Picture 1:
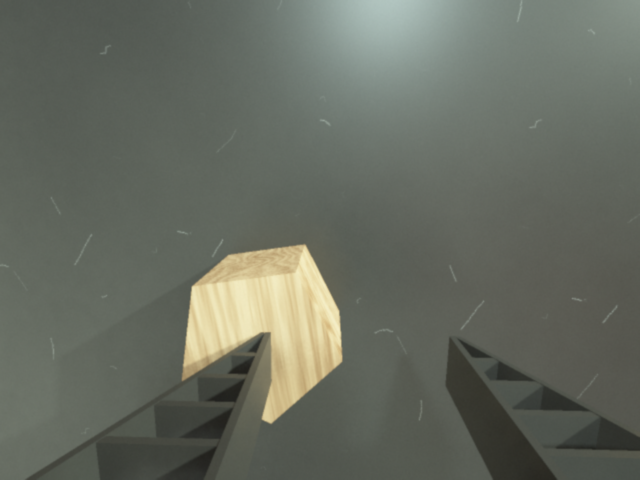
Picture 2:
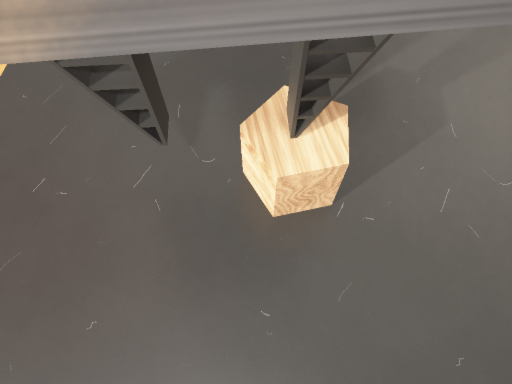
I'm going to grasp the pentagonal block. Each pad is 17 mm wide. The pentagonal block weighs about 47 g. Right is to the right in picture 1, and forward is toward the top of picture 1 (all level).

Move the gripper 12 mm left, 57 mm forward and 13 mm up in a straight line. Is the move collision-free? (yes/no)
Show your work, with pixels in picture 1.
Path of the gripper's tip: (358, 359) to (319, 176)
Height above the table: 45 mm to 58 mm
Nothing is in the way.
Answer: yes
